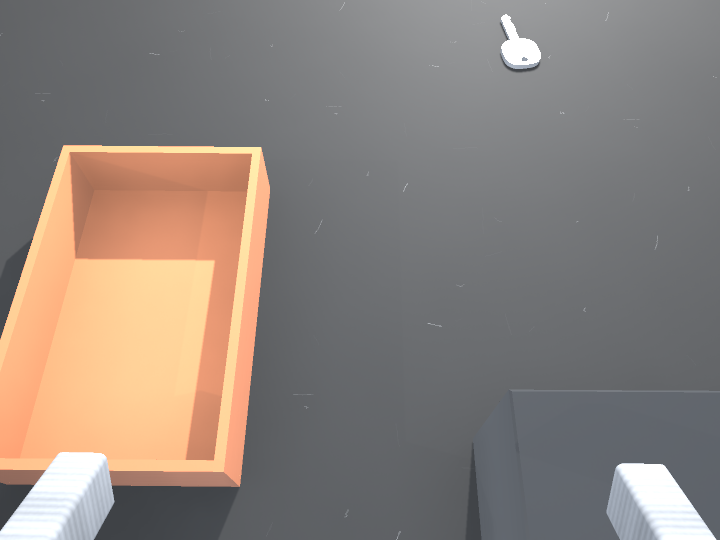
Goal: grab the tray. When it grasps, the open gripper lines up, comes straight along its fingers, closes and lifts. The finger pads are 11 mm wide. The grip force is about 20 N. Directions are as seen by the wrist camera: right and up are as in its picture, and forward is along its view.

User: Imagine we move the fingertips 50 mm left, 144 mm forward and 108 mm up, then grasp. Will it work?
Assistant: No.

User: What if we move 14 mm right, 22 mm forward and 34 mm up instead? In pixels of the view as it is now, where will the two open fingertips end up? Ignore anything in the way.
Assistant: (204, 314) and (629, 321)

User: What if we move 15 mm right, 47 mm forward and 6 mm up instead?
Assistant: (228, 402) and (592, 409)

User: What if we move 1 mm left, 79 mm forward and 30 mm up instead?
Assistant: (203, 311) and (509, 317)

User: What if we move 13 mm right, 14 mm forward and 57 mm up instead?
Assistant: (192, 219) and (640, 227)

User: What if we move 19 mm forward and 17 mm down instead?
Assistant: (144, 520) and (576, 529)

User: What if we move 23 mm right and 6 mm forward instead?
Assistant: (224, 471) and (699, 480)

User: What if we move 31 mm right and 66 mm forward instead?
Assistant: (293, 407) and (620, 413)
